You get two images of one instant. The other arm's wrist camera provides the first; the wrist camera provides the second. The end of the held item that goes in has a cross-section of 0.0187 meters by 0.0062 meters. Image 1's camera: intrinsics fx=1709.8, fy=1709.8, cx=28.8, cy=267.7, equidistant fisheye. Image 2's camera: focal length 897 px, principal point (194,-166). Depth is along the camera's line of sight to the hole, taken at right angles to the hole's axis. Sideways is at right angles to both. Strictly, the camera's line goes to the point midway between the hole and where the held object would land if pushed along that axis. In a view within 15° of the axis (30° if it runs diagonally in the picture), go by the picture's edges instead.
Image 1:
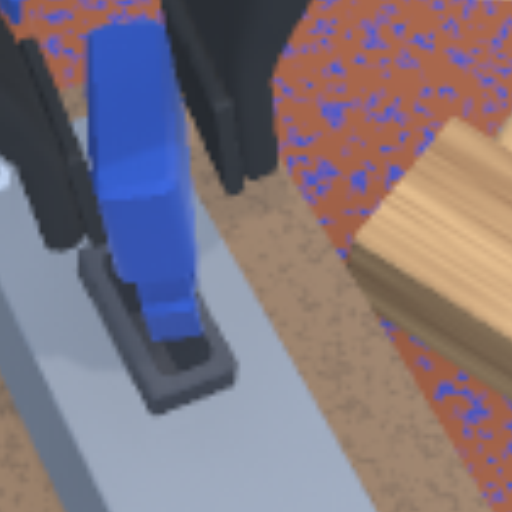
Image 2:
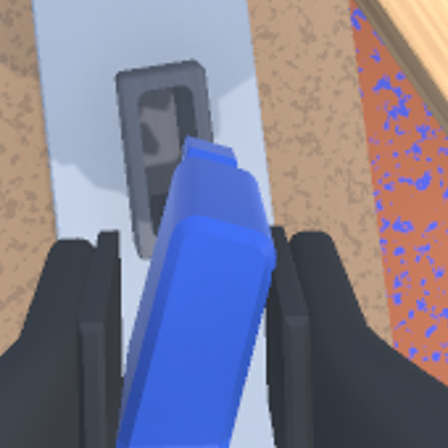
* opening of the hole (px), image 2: (172,162)
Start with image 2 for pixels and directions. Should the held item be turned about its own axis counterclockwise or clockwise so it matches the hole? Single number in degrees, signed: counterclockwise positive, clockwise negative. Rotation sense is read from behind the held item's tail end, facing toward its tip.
22
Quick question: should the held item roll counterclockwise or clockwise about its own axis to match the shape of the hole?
counterclockwise
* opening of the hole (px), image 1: (156,306)
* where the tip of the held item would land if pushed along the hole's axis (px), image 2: (177,182)
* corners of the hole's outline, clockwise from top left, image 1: (97,256), (151,236), (217,358), (162,379)
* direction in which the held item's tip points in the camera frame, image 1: [0.19, 0.49, 0.85]
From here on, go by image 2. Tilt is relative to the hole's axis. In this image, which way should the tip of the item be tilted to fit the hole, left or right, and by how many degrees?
Left, 9 degrees
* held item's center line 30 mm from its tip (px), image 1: (139,144)
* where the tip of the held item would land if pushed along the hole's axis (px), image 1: (168,322)
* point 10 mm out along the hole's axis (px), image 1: (160,264)
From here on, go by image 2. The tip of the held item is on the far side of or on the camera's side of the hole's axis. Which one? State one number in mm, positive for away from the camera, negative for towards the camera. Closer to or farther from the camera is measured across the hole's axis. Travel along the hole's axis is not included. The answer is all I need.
3
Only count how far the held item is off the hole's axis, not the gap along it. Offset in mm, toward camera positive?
-3 mm
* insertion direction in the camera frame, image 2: [-0.19, 0.08, 0.98]
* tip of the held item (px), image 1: (172,277)
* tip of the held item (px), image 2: (192,208)
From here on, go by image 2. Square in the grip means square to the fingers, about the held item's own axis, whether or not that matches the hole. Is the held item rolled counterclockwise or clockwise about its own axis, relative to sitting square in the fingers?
clockwise
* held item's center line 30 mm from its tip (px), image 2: (194,317)
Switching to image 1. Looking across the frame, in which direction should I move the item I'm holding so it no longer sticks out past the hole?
To the left.
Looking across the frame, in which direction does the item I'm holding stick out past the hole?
To the right.
